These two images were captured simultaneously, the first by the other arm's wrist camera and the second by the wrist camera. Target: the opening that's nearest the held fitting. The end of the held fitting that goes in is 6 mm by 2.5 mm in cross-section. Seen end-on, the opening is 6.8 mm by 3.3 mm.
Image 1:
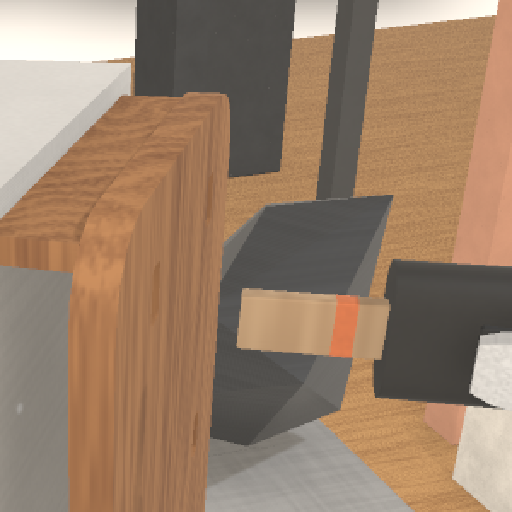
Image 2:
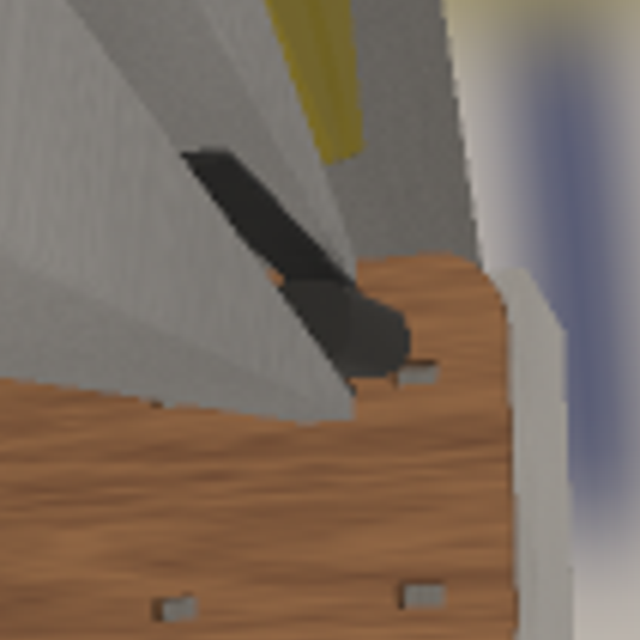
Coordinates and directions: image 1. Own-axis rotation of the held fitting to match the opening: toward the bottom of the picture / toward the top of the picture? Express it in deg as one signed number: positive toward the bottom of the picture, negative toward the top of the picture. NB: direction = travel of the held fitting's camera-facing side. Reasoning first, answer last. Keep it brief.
Across its tip, its midline runs from (236, 344) to (242, 291)
Matched to the opening, that would run from (236, 344) to (242, 292)
So it's rolled about 2° toward the top of the picture
Answer: 2

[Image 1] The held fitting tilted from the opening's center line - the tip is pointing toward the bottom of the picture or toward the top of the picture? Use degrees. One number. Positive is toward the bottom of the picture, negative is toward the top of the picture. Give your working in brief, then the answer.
Tip at (239, 318)
20 mm back along its center line: (448, 334)
If it were straight, that would be at (450, 342)
The difference has a component of 7.8 px toward the top of the picture
At about 10.3 px/mm, that's 7.8 / 10.3 = 0.8 mm
Its back end leans asin(0.8 / 20) = 2° that way, so its tip points toward the bottom of the picture
Answer: 2

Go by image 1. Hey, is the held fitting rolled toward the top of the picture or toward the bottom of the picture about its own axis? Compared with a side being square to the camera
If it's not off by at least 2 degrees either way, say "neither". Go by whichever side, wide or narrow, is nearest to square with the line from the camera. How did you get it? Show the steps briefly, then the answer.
Across its tip, its midline runs from (236, 344) to (242, 291)
Square to the camera, that would run from (236, 347) to (242, 289)
So it's rolled about 24° toward the bottom of the picture
Answer: Down

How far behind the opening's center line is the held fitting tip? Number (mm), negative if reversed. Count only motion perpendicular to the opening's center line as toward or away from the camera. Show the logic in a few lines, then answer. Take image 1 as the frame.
Image 1: tip at (239, 318), opening at (155, 294)
Image 2: tip at (386, 353), opening at (413, 372)
Let g be the gap along the axis, d the offset away from image 1's camera, and s the offset downward in image 1
s ≈ 1.6 mm
In image 1 it looks 8.7 mm out along the axis: 0.98 g + 0.19 d = 8.7
In image 2 it looks 0.6 mm across the axis (down is positive): 0.94 d + 0.34 s = 0.6
Solving: g = 8.9 mm, d = 0.1 mm
Answer: 0.1

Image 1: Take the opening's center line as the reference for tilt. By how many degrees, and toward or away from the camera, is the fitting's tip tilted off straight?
8 degrees, toward the camera.

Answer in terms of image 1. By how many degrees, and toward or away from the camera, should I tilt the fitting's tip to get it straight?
8 degrees, away from the camera.

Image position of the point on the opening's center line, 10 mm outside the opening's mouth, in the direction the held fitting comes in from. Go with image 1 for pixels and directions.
(252, 304)

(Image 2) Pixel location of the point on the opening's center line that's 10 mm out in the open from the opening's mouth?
(395, 355)

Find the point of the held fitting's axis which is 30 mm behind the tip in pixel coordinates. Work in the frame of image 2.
(311, 328)

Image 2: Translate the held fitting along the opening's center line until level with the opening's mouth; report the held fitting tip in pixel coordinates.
(403, 369)

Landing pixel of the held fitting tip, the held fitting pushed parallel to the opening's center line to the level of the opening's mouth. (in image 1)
(153, 308)

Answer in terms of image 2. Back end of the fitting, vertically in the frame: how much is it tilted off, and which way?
8°, down

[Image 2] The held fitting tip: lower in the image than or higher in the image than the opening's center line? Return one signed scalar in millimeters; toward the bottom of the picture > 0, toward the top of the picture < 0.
-0.5
